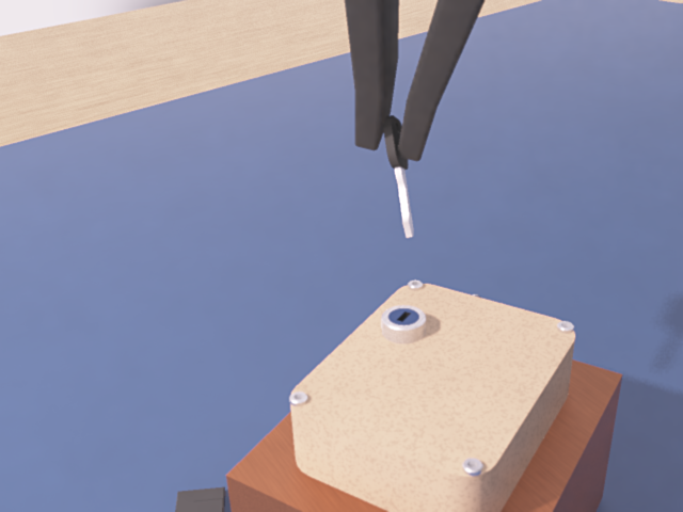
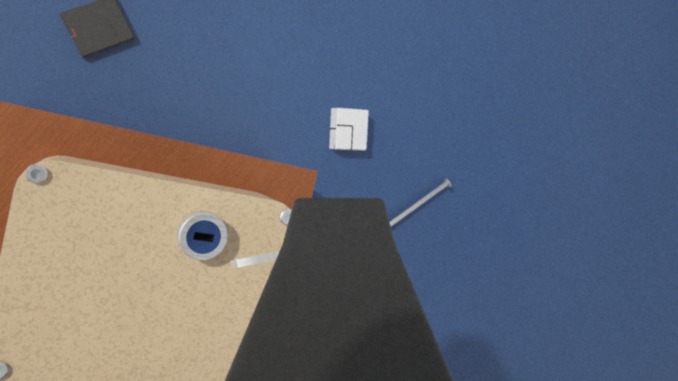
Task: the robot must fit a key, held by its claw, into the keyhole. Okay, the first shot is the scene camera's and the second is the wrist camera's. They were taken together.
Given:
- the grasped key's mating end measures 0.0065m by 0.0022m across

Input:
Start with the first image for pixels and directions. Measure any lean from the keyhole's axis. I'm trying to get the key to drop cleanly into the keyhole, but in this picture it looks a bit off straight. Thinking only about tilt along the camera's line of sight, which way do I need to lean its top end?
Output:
Toward the camera
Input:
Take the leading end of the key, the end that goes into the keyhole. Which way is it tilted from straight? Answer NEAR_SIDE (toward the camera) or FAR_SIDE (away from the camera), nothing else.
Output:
NEAR_SIDE
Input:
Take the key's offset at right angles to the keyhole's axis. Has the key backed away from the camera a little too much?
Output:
Yes
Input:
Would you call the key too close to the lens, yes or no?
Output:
No
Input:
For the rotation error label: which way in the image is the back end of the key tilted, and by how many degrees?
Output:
Left, 8.3°
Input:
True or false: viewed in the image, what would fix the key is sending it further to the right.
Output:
False
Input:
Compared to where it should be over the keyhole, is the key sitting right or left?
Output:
right
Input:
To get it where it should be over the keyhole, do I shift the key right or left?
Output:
left
